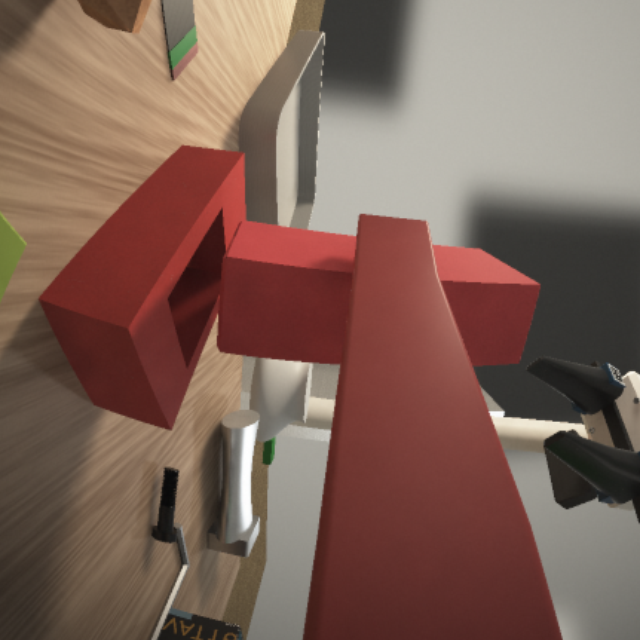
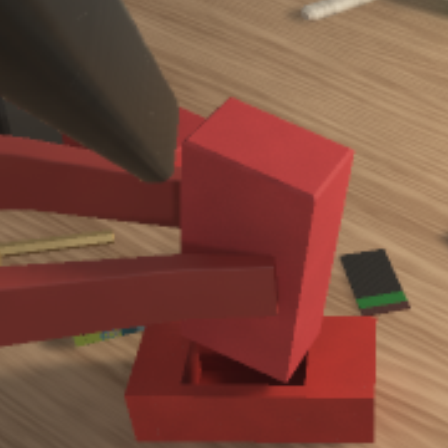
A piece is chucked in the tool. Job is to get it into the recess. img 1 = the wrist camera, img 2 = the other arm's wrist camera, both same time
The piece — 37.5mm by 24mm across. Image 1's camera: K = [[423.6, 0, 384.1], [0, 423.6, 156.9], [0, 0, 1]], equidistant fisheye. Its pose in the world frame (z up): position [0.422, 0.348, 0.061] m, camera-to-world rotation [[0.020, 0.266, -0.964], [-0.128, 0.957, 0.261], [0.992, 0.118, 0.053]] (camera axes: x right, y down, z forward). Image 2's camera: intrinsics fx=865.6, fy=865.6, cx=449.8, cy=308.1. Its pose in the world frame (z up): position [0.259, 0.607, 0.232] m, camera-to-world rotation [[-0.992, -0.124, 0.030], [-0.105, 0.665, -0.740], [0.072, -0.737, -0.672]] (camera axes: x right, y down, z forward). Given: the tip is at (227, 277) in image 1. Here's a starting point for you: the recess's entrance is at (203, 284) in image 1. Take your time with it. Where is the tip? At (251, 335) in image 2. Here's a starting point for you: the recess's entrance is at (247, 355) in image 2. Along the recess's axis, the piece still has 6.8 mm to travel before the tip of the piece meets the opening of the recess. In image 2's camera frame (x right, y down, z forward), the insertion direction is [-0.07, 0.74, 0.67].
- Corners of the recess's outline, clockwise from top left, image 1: (222, 206), (228, 274), (187, 369), (167, 298)
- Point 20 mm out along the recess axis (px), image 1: (275, 297)
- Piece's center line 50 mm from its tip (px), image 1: (408, 297)
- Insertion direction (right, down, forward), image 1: [-0.99, -0.12, -0.05]
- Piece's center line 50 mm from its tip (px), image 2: (262, 227)
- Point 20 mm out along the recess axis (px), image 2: (242, 311)
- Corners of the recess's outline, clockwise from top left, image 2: (193, 327), (310, 329), (304, 385), (180, 384)
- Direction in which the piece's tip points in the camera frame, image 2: [-0.23, 0.64, 0.73]
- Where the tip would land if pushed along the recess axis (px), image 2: (253, 350)
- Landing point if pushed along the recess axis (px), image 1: (204, 273)
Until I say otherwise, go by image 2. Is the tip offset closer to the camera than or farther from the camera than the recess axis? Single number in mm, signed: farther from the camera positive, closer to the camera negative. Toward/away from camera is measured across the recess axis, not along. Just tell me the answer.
2.4
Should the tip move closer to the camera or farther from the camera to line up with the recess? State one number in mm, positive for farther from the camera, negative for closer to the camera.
-2.4
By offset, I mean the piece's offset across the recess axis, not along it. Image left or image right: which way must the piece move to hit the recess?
Image left
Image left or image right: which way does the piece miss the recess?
Image right
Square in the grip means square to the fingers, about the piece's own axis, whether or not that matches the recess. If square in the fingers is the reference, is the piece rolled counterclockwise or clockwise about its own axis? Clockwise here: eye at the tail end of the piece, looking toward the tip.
Clockwise
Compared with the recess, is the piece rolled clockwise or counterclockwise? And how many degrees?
Clockwise, 22°
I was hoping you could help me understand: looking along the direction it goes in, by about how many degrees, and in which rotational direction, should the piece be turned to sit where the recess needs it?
22° counterclockwise
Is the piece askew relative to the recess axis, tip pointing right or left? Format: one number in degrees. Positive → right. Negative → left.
-7
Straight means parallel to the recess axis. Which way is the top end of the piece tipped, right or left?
It's tipped right.
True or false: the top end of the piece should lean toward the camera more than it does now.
False
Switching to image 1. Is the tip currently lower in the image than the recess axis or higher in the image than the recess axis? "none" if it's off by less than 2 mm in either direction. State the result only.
Higher
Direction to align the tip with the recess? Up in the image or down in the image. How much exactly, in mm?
Down, 3.0 mm
